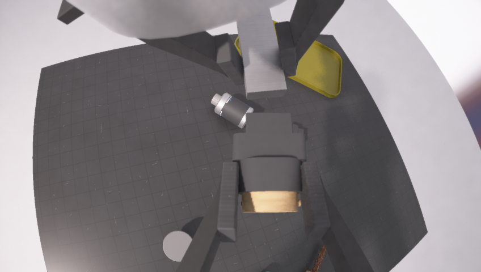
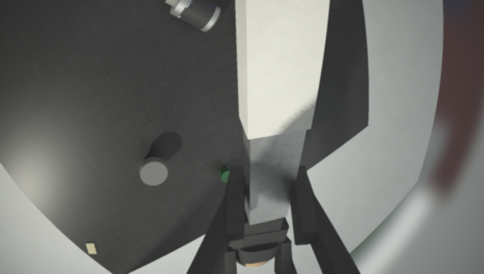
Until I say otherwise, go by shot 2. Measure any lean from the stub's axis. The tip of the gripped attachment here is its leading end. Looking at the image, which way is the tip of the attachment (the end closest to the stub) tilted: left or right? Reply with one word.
right
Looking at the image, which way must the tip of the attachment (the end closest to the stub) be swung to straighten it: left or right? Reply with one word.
left
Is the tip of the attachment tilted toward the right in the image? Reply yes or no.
yes
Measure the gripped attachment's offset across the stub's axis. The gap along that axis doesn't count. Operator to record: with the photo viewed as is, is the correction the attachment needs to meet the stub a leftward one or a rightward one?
Rightward
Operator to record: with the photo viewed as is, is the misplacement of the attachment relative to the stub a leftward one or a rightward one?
Leftward
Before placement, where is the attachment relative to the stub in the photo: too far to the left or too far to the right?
It's too far to the left.
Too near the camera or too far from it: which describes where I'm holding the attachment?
Too far from it.
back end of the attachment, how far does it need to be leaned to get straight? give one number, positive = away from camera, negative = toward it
+11°
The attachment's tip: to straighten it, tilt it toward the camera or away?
Toward, by 11°.
